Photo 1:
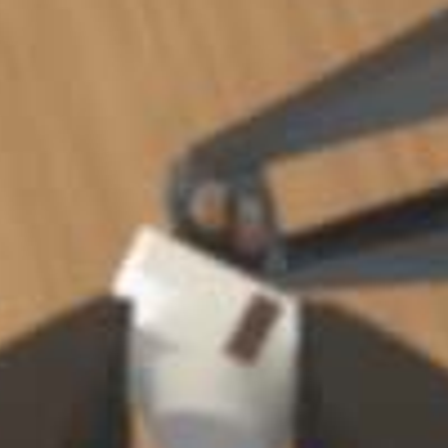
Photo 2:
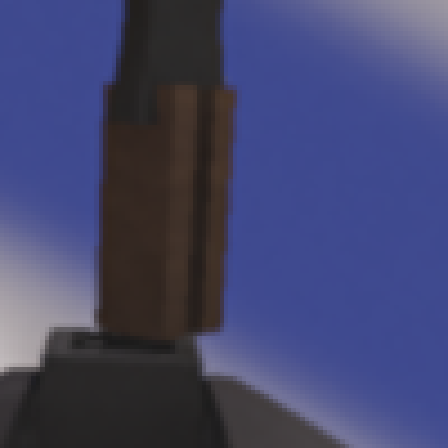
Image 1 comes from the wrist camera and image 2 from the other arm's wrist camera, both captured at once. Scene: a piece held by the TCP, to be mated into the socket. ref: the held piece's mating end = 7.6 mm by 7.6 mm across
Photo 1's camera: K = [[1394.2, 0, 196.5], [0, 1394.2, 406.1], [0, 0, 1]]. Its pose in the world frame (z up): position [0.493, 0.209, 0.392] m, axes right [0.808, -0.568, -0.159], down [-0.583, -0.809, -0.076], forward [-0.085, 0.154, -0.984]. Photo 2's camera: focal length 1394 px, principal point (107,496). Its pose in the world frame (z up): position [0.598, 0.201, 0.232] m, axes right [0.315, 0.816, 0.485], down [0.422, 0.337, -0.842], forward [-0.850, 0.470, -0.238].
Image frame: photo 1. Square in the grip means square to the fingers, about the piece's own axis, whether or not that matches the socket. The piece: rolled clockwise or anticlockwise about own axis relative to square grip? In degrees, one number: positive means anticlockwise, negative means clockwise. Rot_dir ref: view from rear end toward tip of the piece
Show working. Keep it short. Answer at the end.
Across its tip, its midline runs from (192,202) to (245,228)
Square in the fingers, that would run from (189,214) to (248,216)
So it's rolled about 26° clockwise
So: -26
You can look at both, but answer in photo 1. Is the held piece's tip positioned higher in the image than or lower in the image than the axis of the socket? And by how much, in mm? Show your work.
Tip at (219,215), socket at (226,235)
Gap along the axis ≈ 1.1 mm
Pushed straight in, it lands at (219,213)
Its miss has a component of 21.5 px toward the top of the picture
Scale that way ≈ 7.58 px/mm
Offset = 21.5 / 7.58 = 2.8 mm
So: Higher, 2.8 mm
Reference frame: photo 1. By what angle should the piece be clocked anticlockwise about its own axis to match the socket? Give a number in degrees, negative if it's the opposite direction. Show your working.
Across its tip, its midline runs from (192,202) to (245,228)
Matched to the socket, that would run from (190,223) to (247,207)
So it's rolled about 42° clockwise
So: 42
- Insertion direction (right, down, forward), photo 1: [0.02, -0.36, 0.93]
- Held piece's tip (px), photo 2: (158,330)
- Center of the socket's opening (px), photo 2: (122,341)
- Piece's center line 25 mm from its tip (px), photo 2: (173,14)
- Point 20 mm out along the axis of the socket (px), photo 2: (132,93)
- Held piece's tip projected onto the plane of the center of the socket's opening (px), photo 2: (157,343)
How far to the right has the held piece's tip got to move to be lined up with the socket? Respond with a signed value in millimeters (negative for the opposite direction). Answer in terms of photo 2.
-3.0
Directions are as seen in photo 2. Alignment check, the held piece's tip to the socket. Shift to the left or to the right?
Left
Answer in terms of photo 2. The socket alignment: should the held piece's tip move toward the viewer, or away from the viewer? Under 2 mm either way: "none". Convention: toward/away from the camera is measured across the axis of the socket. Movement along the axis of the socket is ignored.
none
